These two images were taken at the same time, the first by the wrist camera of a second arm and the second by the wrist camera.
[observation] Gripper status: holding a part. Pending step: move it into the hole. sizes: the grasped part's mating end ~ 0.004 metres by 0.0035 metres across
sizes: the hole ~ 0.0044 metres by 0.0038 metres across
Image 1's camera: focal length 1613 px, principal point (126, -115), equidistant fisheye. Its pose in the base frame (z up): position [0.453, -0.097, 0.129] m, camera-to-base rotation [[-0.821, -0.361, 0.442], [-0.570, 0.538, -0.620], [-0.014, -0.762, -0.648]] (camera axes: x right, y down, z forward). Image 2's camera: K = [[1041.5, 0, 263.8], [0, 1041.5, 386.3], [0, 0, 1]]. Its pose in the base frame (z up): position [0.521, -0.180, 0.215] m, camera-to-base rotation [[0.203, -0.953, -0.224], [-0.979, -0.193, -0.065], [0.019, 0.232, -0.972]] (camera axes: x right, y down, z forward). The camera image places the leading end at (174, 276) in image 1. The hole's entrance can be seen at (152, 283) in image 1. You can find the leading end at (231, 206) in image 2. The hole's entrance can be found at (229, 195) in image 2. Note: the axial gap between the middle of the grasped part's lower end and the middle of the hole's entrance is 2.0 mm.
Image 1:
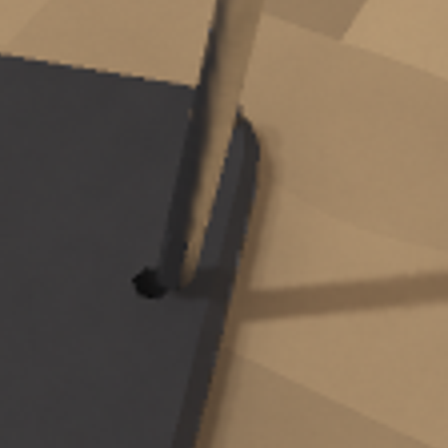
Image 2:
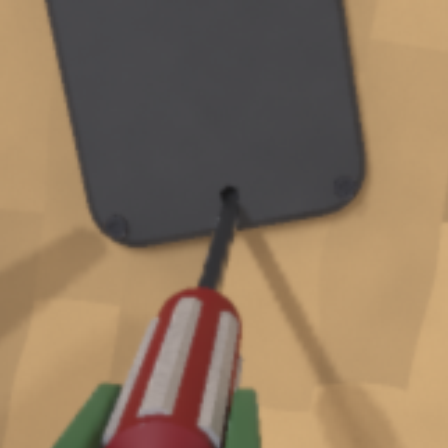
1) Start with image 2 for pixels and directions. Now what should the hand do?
Tilt the part's rear end 3° right and 8° up in the image, pivoting on its leading end. Roll it 11° counterclockwise, as seen from its rear end. Shift the part 2.3 mm up in the image. Then guide it straight in.
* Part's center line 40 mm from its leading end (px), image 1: (232, 33)
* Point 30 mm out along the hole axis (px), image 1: (151, 89)
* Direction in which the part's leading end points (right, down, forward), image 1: [-0.10, 0.69, 0.72]
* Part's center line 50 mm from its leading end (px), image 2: (214, 269)
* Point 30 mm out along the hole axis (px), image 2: (227, 204)
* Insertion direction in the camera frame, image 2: [-0.02, -0.23, 0.97]
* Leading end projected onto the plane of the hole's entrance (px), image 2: (231, 206)
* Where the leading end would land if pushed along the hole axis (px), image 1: (173, 287)

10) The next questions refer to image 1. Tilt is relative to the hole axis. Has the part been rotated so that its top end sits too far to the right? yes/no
yes

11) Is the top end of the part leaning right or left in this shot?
Right.
